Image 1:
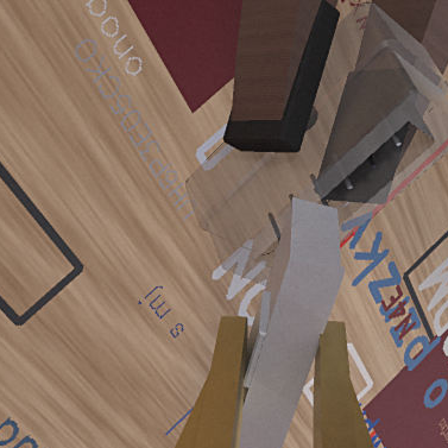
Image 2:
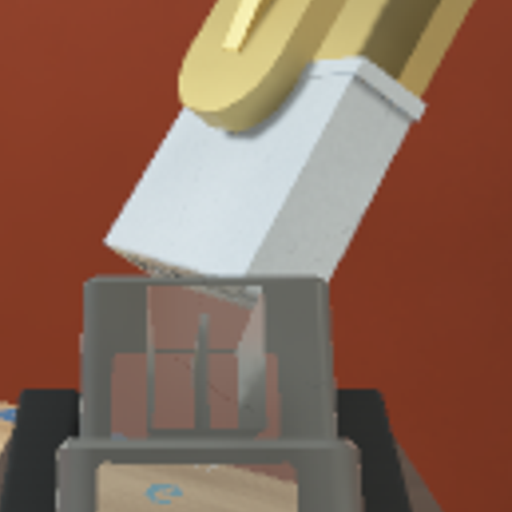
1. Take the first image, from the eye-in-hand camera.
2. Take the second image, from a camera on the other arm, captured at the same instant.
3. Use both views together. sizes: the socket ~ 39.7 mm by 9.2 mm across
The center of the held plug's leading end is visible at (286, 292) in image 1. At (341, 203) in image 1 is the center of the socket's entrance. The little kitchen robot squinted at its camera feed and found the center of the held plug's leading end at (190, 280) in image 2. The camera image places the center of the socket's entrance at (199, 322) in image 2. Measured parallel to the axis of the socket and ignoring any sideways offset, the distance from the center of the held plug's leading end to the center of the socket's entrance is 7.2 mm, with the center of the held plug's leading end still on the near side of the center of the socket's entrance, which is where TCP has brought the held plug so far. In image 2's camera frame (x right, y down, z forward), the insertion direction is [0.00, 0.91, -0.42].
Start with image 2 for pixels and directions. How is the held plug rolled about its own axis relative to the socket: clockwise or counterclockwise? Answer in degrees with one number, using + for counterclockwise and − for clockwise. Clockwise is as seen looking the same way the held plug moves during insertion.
28

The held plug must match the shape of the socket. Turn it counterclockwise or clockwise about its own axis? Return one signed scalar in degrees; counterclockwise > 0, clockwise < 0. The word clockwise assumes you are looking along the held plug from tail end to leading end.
-28

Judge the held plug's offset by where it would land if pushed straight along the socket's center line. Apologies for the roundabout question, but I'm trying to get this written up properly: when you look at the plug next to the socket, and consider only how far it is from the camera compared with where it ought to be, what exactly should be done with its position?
Move it closer to the camera

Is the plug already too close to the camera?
No

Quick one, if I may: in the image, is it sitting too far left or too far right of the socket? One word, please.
left

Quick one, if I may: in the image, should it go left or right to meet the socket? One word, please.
right

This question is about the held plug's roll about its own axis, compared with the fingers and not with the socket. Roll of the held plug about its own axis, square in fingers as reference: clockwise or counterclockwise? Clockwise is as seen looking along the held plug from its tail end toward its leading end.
Clockwise

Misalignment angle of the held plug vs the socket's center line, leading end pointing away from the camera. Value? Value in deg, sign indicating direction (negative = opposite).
3

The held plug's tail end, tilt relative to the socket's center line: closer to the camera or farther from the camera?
Closer

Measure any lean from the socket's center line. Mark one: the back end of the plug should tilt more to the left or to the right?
left

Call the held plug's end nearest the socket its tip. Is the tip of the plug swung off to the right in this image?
No.
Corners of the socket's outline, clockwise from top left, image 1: (253, 260), (408, 120), (436, 141), (284, 273)
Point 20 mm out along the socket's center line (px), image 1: (380, 283)
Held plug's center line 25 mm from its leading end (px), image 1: (282, 364)
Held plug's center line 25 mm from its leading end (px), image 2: (294, 95)
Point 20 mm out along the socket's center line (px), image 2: (197, 121)
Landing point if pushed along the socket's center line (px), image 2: (191, 347)
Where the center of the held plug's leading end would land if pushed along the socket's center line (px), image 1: (275, 264)
